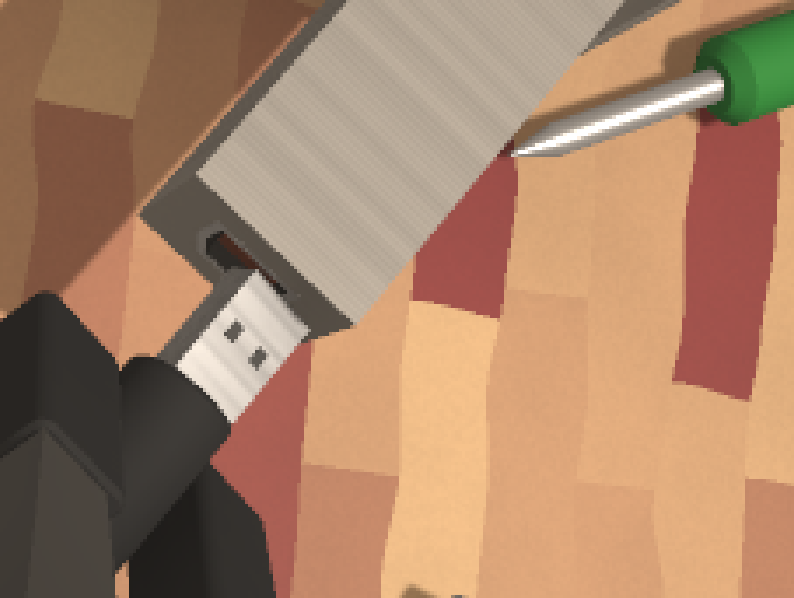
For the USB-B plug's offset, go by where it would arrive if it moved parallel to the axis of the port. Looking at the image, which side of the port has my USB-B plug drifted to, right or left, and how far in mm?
Right, 3.3 mm
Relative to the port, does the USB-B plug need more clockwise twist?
No.
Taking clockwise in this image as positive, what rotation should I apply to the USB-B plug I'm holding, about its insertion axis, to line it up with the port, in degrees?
-16°
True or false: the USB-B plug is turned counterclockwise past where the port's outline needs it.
False
